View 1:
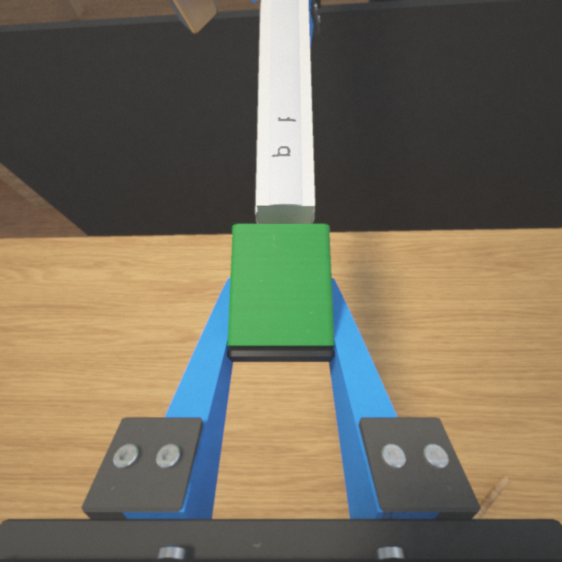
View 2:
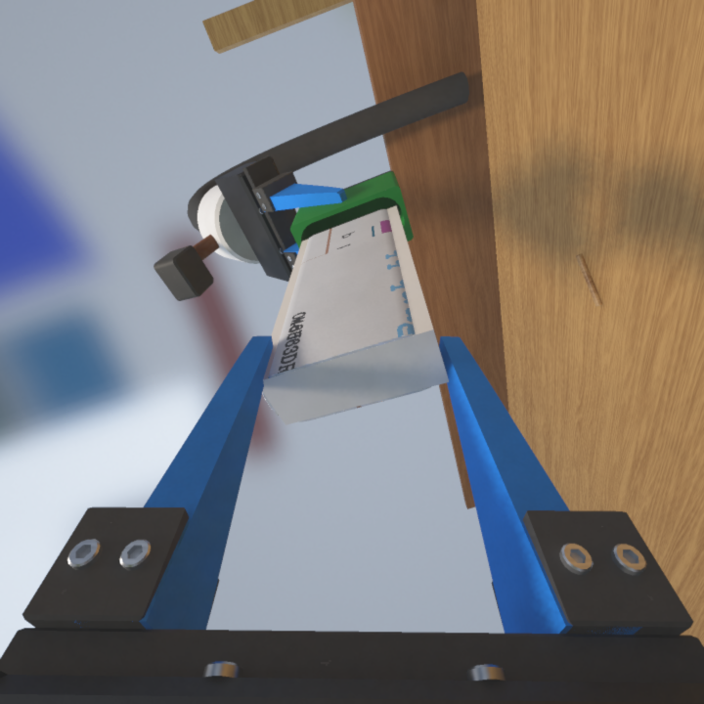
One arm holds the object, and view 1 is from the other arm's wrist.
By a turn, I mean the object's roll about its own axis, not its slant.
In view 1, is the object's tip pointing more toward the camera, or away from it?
Toward
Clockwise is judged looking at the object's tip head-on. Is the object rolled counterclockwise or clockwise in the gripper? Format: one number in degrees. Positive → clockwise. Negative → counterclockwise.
21
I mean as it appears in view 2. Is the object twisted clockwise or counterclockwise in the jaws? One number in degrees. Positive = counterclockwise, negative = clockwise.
21
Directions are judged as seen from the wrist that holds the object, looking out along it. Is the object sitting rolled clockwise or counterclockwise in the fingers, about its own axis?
Counterclockwise
